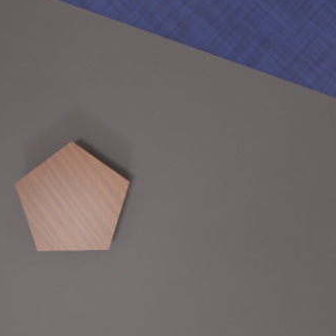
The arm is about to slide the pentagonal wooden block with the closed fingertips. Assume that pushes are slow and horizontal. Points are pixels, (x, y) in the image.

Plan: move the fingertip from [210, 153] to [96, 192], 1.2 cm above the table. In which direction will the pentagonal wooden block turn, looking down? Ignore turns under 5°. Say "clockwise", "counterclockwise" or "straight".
straight

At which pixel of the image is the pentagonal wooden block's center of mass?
[74, 200]
